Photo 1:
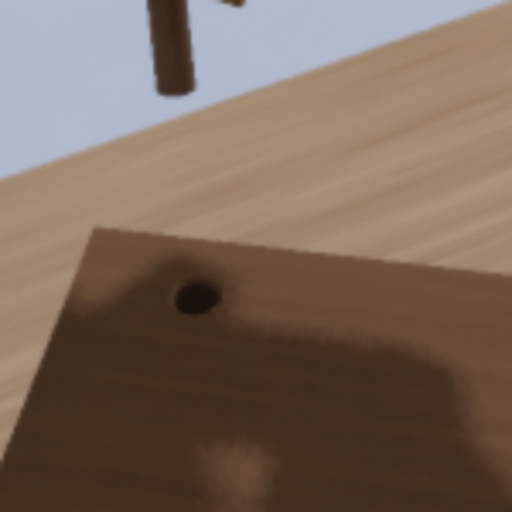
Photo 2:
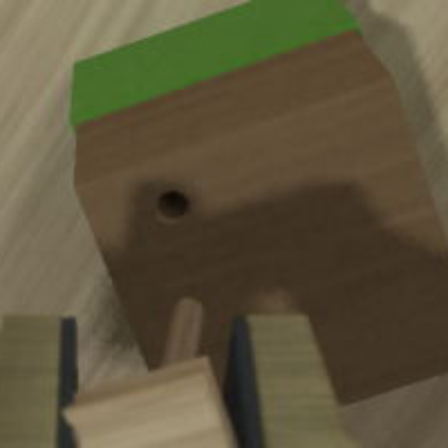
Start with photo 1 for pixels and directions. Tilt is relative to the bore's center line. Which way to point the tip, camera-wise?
Away from the camera.
